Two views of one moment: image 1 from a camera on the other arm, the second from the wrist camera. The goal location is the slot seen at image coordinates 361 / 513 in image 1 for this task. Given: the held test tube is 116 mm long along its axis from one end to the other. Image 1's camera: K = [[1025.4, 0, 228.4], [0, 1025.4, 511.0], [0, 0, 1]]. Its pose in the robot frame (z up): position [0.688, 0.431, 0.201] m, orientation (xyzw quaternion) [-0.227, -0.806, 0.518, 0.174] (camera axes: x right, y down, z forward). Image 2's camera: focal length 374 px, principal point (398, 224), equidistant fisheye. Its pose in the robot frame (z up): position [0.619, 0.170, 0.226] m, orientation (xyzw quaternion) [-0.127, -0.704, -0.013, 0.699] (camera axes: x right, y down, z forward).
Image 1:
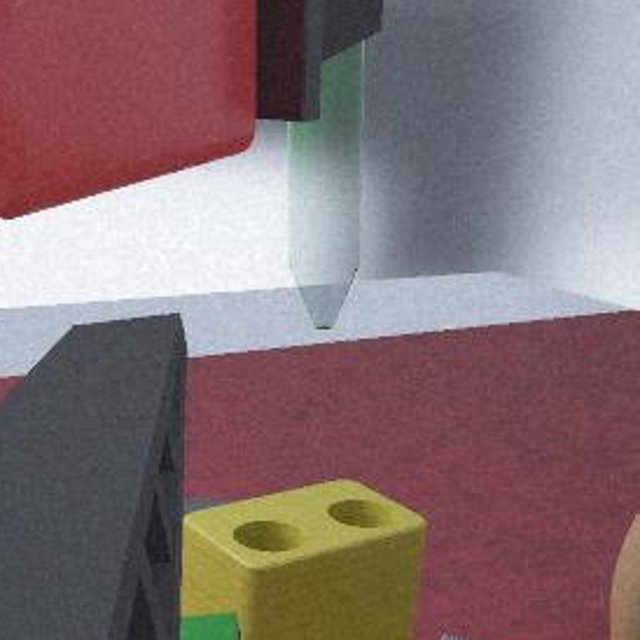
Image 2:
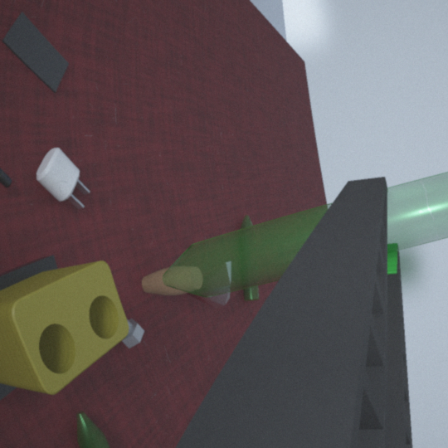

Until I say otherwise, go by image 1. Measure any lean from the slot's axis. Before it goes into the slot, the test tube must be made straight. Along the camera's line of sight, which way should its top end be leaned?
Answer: Toward the camera
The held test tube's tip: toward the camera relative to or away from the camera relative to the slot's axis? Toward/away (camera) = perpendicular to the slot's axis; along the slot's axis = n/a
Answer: away
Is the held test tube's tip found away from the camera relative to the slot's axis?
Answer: yes
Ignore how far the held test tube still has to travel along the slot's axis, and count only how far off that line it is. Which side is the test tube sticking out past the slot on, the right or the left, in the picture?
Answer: left
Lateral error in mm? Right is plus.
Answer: -16.4 mm
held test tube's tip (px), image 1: (323, 327)
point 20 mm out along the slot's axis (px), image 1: (368, 451)
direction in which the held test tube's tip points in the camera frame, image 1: [0.02, 0.94, 0.33]
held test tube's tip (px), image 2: (166, 279)
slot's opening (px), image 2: (104, 317)
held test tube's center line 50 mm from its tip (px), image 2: (275, 250)
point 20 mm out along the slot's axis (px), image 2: (131, 315)
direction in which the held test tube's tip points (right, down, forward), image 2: [-0.97, 0.25, 0.06]
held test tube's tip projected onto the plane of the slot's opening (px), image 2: (83, 290)
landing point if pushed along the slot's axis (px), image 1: (309, 498)
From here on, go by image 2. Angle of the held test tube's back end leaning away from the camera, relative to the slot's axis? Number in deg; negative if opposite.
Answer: -3
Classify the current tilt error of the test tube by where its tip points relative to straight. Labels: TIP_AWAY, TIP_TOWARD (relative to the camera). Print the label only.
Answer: TIP_AWAY
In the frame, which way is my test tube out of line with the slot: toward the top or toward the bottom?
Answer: top
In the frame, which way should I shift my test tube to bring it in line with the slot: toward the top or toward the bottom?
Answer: bottom
